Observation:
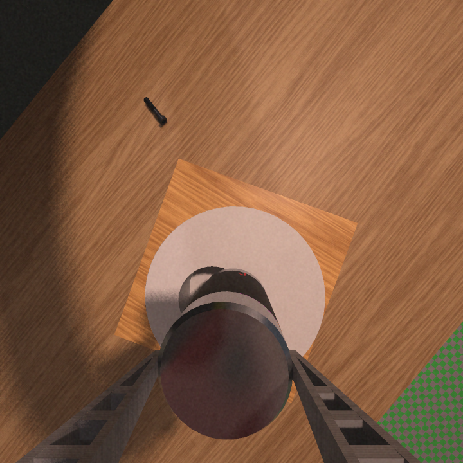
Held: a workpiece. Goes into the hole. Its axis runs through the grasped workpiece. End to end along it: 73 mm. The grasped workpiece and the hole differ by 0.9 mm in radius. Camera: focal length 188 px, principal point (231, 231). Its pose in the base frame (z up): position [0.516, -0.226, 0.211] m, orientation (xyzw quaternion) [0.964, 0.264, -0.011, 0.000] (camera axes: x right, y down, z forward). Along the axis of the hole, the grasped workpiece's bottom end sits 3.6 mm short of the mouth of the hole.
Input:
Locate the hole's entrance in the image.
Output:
(212, 300)

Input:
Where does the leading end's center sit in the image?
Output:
(233, 301)

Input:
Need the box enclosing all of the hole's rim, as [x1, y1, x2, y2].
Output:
[178, 266, 246, 334]

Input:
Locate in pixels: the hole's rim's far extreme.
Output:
(205, 333)

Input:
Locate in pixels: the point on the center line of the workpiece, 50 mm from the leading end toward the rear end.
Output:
(228, 338)

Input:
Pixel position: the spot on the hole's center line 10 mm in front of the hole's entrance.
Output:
(210, 305)

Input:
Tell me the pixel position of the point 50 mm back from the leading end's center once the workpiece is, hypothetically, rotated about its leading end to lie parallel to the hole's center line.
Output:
(231, 339)

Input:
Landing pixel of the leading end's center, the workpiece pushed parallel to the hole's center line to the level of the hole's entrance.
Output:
(233, 299)

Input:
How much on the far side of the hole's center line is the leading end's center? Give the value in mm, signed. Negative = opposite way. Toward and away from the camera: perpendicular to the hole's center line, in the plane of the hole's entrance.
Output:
-3.4

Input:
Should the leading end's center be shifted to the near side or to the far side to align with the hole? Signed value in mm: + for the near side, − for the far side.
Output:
-3.4

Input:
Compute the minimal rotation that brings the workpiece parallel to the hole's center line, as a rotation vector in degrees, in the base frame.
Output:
[-1, 2, 0]

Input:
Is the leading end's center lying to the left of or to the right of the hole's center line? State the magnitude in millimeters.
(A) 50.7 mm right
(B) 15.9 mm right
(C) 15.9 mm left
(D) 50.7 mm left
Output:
B

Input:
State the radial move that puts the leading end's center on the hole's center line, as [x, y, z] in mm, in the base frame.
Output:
[-13.8, -8.6, 0.0]

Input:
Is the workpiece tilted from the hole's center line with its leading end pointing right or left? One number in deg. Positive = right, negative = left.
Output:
2

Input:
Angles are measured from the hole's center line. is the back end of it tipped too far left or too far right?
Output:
left

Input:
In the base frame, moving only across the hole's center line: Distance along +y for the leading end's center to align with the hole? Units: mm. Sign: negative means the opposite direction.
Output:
-8.6
